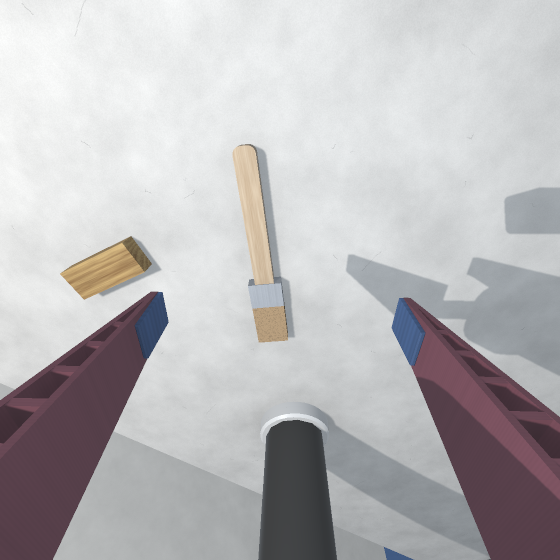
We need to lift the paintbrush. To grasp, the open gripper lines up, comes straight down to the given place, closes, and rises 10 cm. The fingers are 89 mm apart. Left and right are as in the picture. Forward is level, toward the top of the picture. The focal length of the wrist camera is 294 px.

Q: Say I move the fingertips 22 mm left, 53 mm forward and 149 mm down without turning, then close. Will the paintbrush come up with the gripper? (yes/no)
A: no
